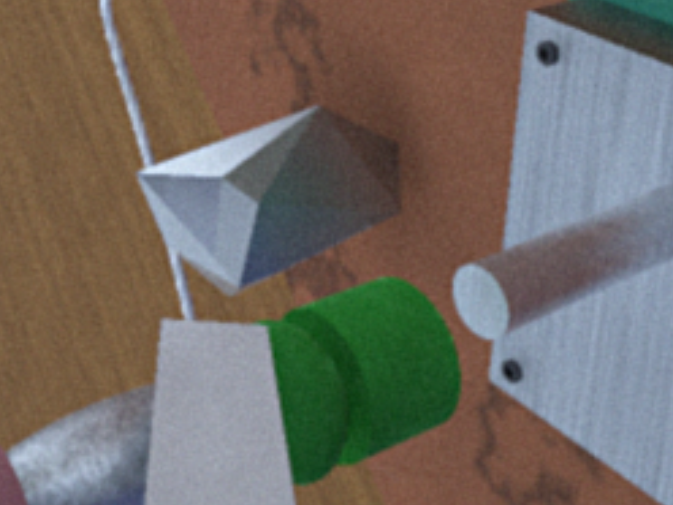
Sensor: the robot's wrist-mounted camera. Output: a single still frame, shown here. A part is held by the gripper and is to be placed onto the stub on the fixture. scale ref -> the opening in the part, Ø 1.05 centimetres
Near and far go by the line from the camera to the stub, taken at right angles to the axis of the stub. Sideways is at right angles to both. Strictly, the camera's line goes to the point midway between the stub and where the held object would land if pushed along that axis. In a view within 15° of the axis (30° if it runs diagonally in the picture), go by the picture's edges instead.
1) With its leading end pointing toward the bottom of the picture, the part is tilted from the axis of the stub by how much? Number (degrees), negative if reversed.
1.2
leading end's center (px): [409, 350]
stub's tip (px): [479, 301]
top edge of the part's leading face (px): [378, 278]
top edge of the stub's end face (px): [463, 266]
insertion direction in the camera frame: [0.83, -0.17, 0.53]
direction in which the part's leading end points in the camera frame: [0.84, -0.15, 0.53]
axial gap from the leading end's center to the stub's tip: 0.013 m
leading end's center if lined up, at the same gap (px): [403, 334]
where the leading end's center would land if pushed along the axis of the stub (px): [485, 317]
